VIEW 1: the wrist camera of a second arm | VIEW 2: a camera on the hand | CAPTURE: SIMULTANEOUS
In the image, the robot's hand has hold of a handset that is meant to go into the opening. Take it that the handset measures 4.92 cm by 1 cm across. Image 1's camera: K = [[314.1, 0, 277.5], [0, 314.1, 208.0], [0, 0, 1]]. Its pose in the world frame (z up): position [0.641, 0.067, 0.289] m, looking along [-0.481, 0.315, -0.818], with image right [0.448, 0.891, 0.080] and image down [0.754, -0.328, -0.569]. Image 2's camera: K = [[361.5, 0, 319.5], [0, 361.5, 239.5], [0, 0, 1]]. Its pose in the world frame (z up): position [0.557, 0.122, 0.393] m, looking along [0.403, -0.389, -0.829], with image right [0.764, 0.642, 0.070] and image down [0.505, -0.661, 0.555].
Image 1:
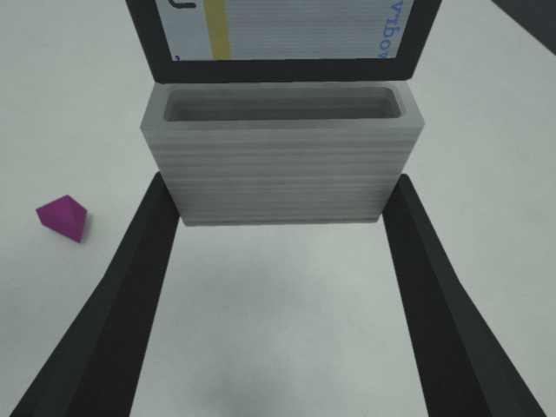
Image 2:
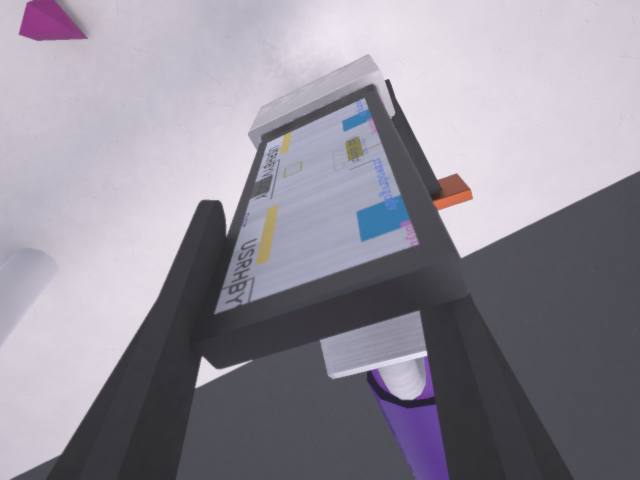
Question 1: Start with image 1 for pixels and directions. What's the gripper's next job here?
It's lined up and straight, so guide it straight in.
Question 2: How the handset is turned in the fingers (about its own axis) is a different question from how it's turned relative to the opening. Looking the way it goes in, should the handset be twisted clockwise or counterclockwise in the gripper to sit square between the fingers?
It should be twisted clockwise in the gripper.
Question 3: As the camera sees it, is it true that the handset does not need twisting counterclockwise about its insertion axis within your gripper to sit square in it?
Yes
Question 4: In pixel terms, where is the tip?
[283, 69]
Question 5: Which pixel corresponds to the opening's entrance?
[282, 100]
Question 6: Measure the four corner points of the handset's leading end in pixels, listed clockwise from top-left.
[165, 58], [398, 55], [409, 80], [157, 84]
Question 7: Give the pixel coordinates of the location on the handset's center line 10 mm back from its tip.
[284, 15]
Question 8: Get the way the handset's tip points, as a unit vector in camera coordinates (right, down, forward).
[0.00, 0.56, 0.83]
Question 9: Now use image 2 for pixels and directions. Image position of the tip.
[319, 128]
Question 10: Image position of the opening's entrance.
[320, 124]
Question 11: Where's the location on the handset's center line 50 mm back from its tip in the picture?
[320, 191]
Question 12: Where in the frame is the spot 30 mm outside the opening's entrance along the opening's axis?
[320, 152]
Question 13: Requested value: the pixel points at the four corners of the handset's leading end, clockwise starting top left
[260, 143], [375, 90], [382, 112], [270, 162]
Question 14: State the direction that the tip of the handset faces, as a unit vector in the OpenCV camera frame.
[0.00, -0.59, 0.81]
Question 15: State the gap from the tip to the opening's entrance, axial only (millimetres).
7.0 mm
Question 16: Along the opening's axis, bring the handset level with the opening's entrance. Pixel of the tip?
[320, 123]
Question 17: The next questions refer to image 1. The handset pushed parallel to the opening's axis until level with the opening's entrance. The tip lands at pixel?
[282, 99]
